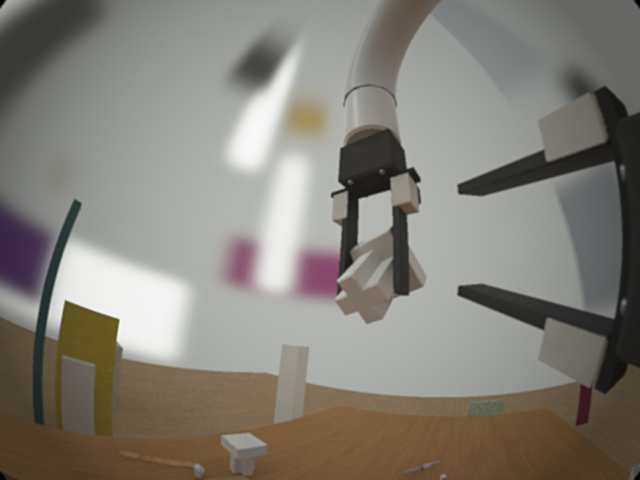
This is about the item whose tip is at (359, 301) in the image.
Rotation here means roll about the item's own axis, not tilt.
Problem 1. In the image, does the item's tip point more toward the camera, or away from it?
Toward
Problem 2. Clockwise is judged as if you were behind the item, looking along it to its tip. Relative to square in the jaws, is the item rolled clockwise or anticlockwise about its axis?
Clockwise
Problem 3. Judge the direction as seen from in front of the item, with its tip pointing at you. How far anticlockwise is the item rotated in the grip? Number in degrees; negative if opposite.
17
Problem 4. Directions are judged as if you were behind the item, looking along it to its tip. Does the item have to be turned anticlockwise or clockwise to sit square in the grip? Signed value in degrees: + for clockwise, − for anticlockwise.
-17
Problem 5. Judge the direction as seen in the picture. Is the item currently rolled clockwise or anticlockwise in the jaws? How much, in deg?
Anticlockwise, 17 degrees
